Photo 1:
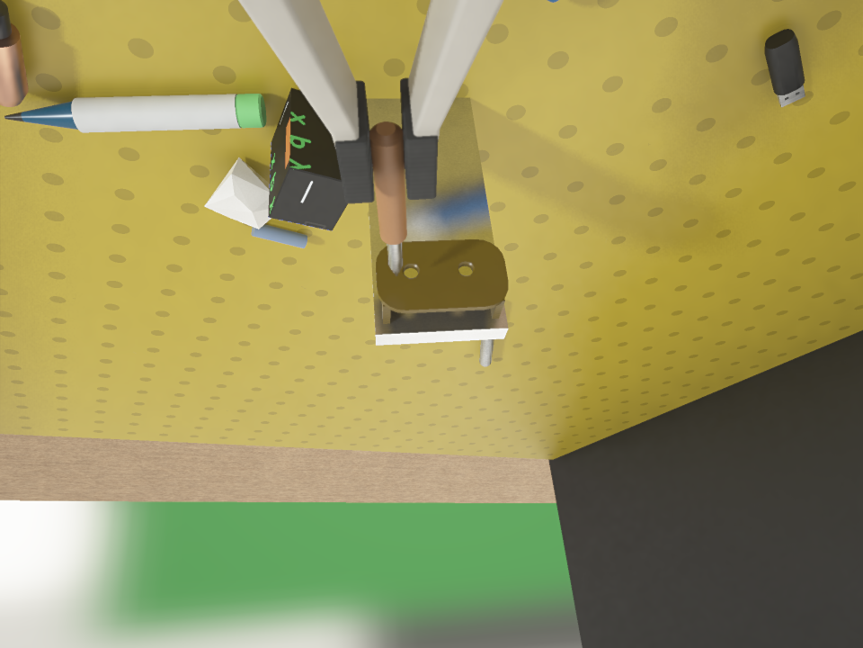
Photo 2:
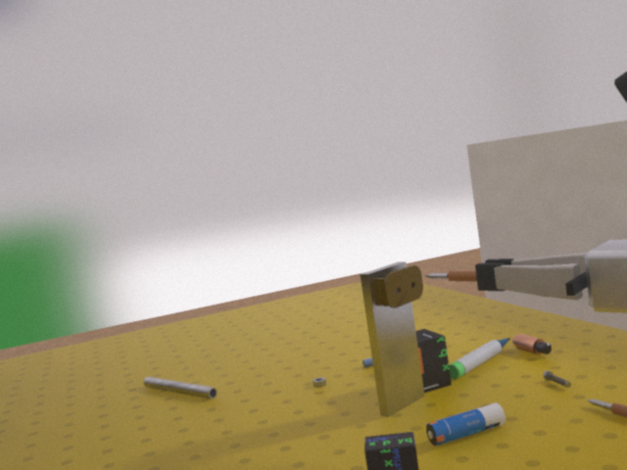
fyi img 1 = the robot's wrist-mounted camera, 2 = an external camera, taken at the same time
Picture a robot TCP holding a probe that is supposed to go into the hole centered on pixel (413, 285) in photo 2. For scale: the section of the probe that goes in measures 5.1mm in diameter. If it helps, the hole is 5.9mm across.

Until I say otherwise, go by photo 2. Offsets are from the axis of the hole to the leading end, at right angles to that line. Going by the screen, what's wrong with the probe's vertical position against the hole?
It's high
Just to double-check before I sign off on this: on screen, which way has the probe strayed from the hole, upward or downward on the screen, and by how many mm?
Upward, 8.8 mm
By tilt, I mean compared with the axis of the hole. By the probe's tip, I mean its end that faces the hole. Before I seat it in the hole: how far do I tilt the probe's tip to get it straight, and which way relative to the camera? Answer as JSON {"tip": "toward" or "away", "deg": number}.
{"tip": "away", "deg": 3.2}
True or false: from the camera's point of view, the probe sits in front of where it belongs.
False
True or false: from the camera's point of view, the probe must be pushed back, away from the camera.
False
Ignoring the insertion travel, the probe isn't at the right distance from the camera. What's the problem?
It's too far from the camera.
